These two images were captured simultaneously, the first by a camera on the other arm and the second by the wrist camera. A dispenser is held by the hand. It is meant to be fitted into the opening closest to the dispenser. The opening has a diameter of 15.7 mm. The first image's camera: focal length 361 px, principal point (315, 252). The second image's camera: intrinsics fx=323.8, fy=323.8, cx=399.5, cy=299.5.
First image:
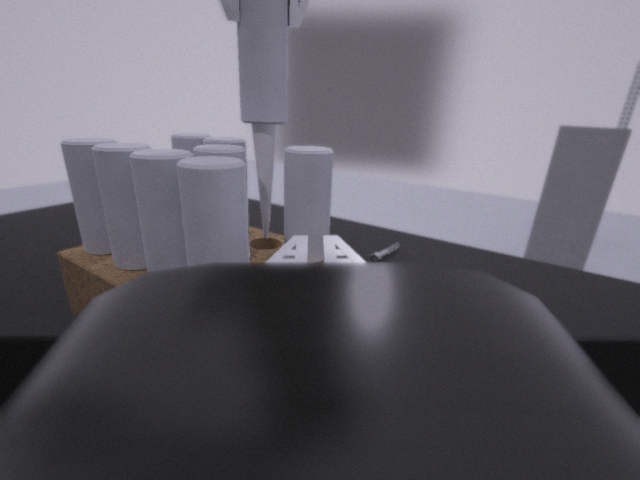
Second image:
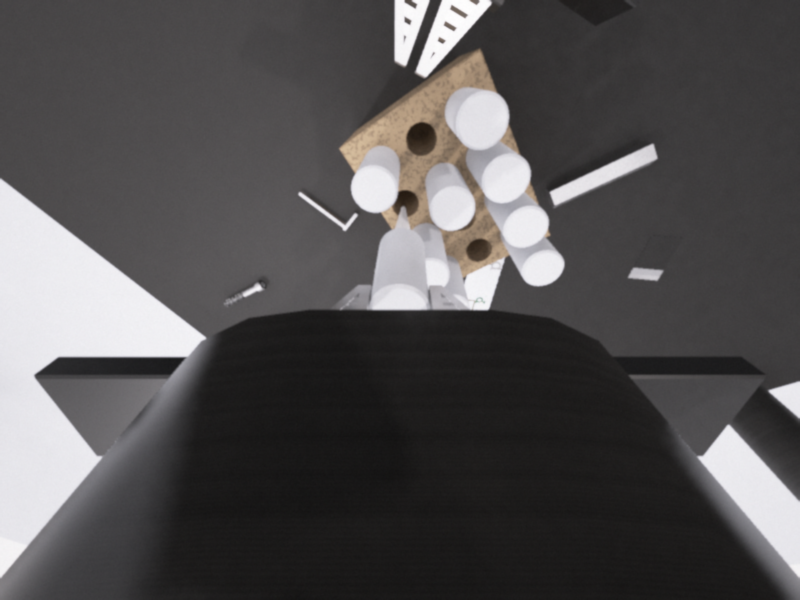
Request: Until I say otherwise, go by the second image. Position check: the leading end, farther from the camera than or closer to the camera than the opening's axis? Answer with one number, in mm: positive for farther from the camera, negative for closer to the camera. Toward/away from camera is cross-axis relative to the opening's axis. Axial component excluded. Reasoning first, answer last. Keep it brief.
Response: The second image: leading end at (403, 208), opening at (405, 203)
The first image: leading end at (266, 237), opening at (265, 243)
Let g be the gap along the axis, d the offset away from the second image's camera, and s the offset to the right in the second image
s ≈ -0.9 mm
In the second image it looks 2.4 mm out along the axis: 0.31 g + 0.95 d + 0.01 s = 2.4
In the first image it looks 2.9 mm out along the axis: 0.93 g + 0.35 d - 0.09 s = 2.9
Solving: g = 2.4 mm, d = 1.8 mm
Final answer: +1.8
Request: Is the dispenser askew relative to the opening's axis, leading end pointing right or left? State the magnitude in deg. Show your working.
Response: Leading end at (403, 208)
50 mm back along its center line: (401, 246)
If it were straight, that would be at (401, 246)
The difference has a component of 0.0 px right
At about 2.3 px/mm, that's 0.0 / 2.3 = 0.0 mm
Its rear end leans asin(0.0 / 50) = 0° that way
Final answer: 0 deg
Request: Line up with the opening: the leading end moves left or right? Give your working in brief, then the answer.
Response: Leading end at (403, 208), opening at (405, 203)
Gap along the axis ≈ 2.3 mm
Pushed straight in, it lands at (403, 206)
Its miss has a component of 1.6 px left
Scale that way ≈ 1.77 px/mm
Offset = 1.6 / 1.77 = 0.9 mm
Final answer: right
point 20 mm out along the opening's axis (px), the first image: (264, 202)
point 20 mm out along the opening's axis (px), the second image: (404, 216)
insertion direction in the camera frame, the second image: [0.02, -0.57, 0.82]
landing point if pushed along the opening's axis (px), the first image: (266, 242)
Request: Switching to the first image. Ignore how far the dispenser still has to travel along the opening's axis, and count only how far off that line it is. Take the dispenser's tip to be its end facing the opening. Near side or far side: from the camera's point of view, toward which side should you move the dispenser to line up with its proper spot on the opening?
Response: Near side
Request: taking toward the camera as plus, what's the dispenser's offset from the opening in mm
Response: -2.0 mm
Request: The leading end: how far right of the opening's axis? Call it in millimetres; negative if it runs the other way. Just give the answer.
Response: +0.4
